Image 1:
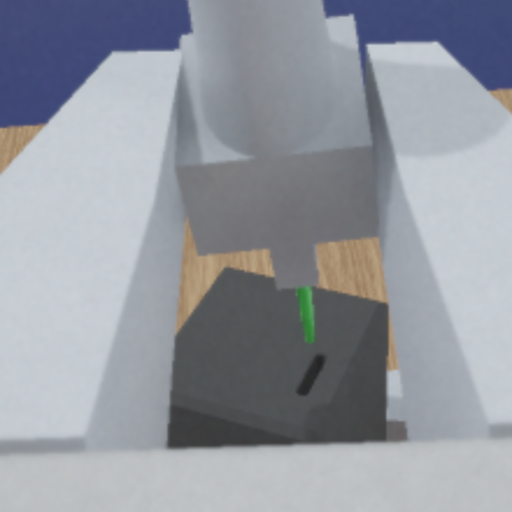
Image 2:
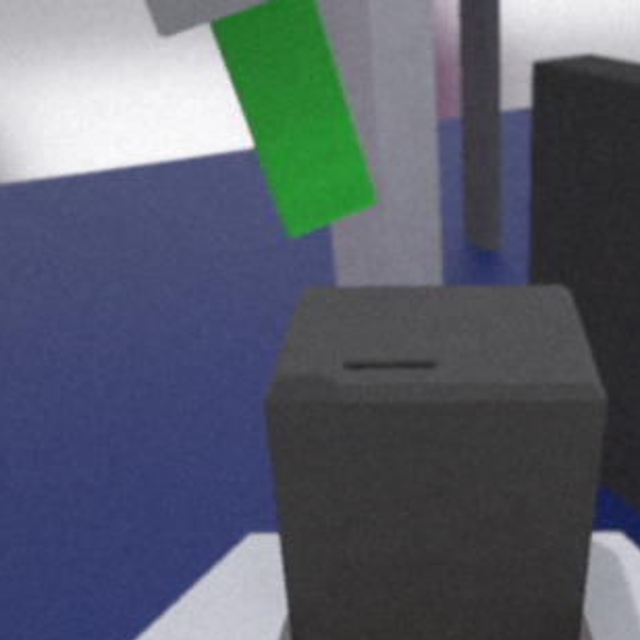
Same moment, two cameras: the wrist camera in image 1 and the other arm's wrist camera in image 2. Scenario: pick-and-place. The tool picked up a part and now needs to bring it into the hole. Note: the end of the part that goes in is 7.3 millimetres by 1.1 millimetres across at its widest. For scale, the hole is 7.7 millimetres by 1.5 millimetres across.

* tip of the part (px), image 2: (332, 219)
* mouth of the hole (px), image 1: (311, 373)
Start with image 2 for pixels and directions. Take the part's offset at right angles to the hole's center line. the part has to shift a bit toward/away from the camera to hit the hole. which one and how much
away, 1 mm
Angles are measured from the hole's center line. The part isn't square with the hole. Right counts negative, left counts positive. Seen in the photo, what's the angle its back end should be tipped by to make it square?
-15°
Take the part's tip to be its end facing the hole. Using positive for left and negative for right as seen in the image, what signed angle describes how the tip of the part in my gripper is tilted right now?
-15°
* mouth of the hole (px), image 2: (389, 364)
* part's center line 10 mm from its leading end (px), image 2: (284, 76)
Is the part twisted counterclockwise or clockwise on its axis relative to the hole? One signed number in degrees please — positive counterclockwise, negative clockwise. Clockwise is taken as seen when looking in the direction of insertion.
23
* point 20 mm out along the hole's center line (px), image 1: (309, 241)
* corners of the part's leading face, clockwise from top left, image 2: (286, 236), (373, 201), (378, 203), (290, 239)
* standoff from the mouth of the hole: 12 mm
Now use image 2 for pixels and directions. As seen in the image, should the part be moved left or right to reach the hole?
Right
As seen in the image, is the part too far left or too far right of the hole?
Too far left
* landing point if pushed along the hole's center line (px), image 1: (310, 396)
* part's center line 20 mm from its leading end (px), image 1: (289, 203)
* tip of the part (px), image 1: (308, 317)
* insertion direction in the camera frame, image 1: [0.03, 0.90, 0.44]
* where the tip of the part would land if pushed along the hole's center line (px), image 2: (342, 370)
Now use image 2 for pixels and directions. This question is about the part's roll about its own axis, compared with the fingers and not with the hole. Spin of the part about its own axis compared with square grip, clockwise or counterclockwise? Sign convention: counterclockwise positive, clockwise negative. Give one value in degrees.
1
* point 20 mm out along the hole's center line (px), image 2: (380, 99)
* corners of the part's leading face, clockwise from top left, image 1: (302, 293), (311, 292), (315, 343), (305, 344)
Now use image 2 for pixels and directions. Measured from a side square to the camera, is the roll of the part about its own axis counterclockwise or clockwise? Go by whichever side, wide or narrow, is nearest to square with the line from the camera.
counterclockwise
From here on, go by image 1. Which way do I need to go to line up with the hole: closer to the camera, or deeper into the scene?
Deeper into the scene.
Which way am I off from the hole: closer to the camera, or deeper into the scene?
Closer to the camera.
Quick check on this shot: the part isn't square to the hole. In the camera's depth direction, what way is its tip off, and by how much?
Away from the camera, 15°
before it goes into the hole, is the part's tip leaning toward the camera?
no
